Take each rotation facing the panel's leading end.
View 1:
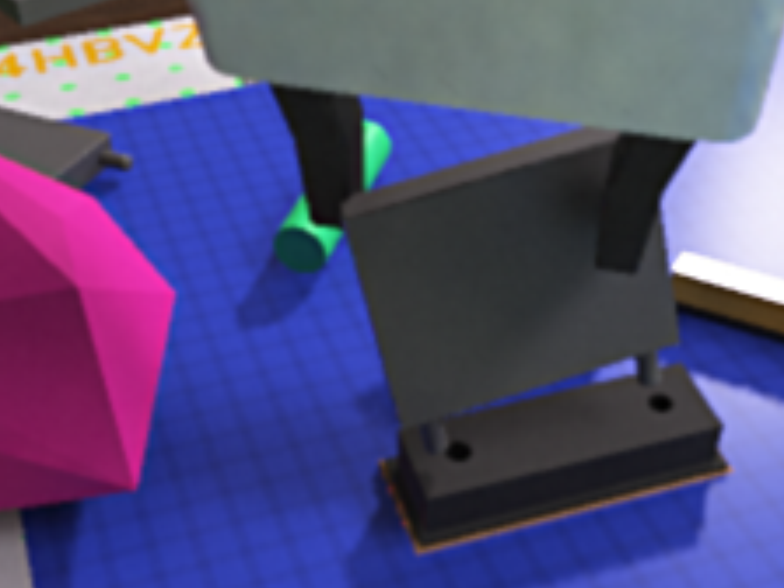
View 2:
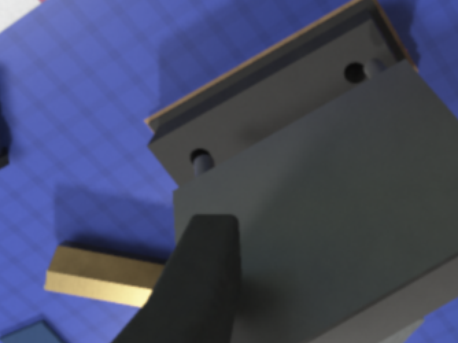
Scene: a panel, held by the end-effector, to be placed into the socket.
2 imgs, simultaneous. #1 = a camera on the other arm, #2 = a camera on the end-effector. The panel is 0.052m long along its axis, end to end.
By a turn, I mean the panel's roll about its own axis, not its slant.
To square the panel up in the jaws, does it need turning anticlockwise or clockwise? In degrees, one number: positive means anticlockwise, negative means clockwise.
25.4
